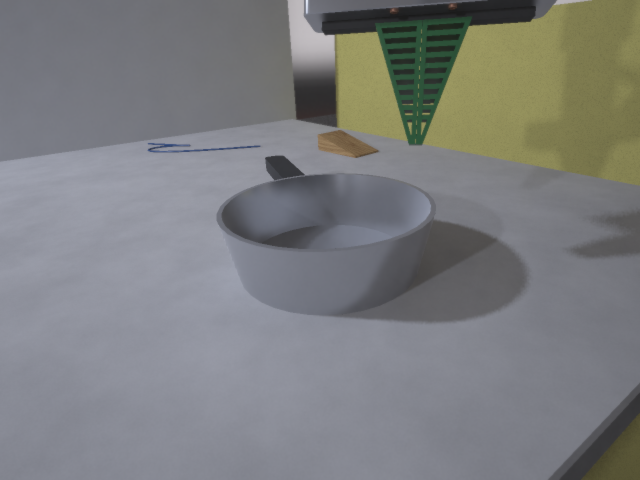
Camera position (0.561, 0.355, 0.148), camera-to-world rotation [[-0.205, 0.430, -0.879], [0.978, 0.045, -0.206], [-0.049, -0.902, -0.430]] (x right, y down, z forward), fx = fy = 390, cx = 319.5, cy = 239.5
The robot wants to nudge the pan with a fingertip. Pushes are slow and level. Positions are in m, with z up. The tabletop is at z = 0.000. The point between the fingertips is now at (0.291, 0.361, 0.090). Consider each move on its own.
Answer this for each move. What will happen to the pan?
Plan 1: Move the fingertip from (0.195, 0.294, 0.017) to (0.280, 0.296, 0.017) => It slides along with almost no turn.
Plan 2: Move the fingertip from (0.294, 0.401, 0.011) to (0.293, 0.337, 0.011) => It slides along with almost no turn.
